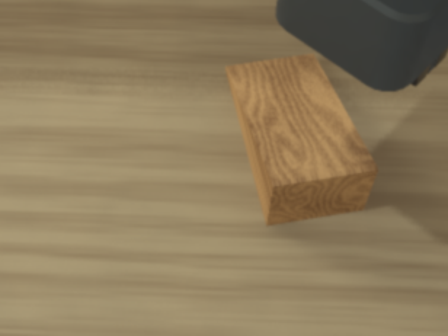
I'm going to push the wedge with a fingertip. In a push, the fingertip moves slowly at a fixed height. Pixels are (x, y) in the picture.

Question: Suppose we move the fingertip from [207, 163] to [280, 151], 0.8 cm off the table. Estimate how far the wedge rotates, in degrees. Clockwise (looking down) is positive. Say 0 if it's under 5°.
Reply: 0
